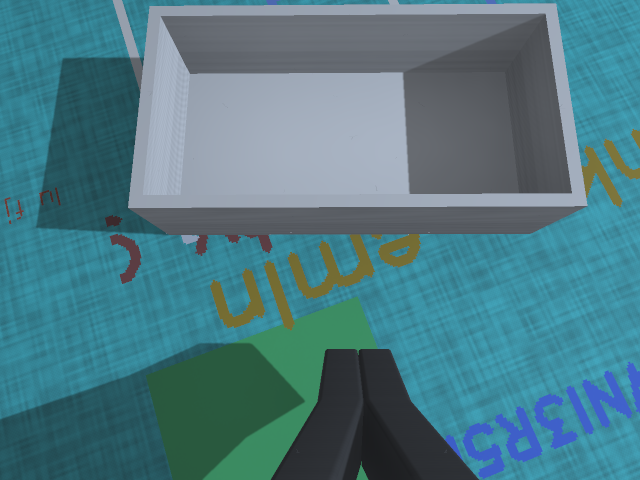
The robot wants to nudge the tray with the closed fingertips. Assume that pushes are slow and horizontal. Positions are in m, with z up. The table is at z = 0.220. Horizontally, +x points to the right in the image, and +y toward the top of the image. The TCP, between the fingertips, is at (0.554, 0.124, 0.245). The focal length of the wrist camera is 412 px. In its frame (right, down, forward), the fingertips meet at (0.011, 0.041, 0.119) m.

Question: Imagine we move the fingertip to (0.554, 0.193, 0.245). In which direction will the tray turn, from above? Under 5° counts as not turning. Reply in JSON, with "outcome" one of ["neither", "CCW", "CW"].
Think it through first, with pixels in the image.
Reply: The push goes from (356, 381) to (352, 158).
In the image, it goes mostly up.
The center of mass is at (350, 132). Projected to the push's height, it's at (352, 114).
The push's line passes through the center of mass.
Pushing up, through the center of mass, slides it with almost no turn.
Answer: {"outcome": "neither"}

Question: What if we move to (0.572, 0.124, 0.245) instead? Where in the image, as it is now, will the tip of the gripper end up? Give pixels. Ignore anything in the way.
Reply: (420, 381)

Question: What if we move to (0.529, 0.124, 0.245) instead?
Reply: (273, 381)

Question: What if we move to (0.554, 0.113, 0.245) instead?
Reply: (357, 422)
